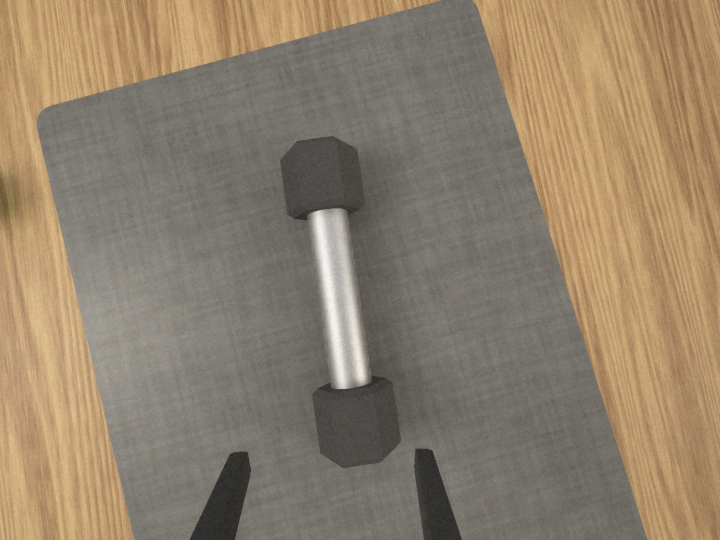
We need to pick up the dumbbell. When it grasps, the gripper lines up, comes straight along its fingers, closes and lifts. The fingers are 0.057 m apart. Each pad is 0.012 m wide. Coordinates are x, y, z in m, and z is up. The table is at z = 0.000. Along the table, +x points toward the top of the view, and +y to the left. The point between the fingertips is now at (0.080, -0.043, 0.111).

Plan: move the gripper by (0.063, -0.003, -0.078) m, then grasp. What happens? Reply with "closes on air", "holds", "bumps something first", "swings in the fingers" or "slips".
slips

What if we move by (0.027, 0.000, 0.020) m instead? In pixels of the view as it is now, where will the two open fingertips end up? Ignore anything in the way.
(233, 394) and (423, 391)

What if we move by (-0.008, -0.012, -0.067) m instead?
(309, 423) and (419, 421)

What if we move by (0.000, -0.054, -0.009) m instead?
(401, 450) and (556, 448)

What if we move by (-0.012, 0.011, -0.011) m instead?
(226, 483) and (380, 480)
